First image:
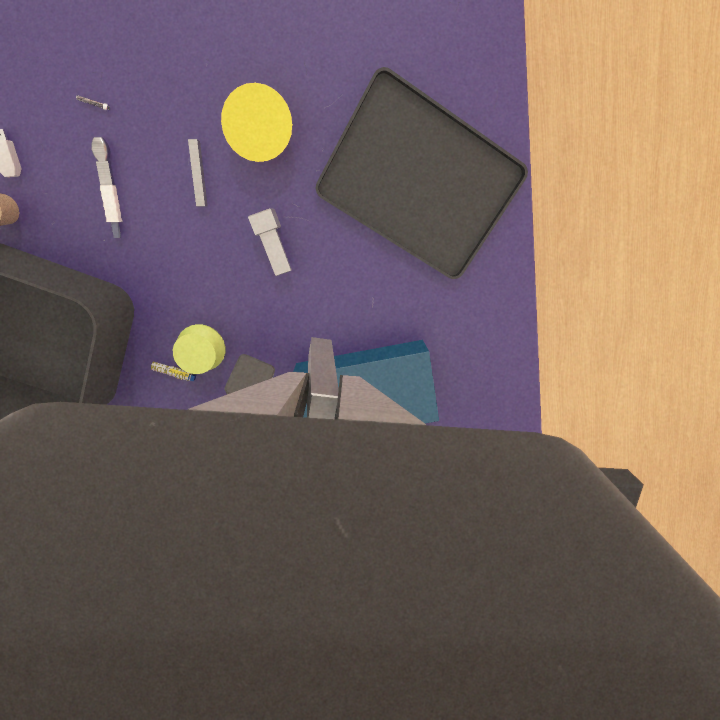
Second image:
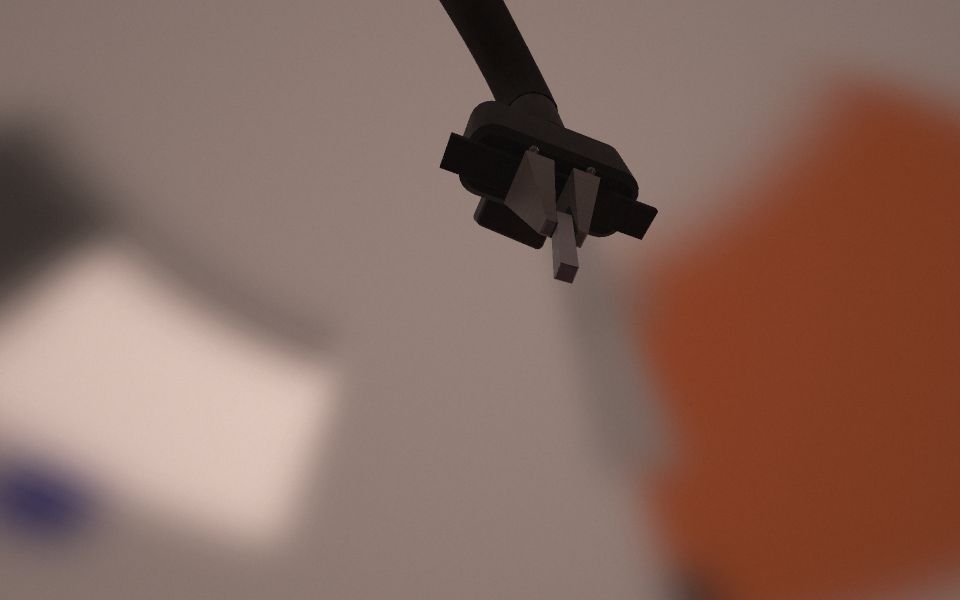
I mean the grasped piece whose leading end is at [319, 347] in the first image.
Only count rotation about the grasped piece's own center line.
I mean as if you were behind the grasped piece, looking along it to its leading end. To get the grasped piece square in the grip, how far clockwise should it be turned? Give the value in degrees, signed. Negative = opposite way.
-5.9

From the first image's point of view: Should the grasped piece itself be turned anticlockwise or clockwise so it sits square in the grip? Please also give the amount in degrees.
Anticlockwise, 5.9 degrees
